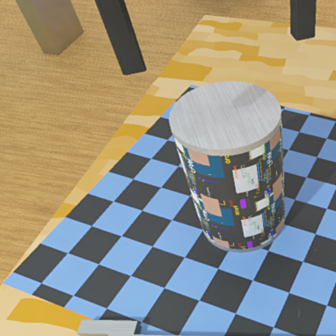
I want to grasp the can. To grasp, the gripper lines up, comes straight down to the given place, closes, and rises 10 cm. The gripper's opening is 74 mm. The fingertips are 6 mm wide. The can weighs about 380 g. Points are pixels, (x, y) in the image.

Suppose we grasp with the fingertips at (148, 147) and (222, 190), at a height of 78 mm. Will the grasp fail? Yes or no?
Yes
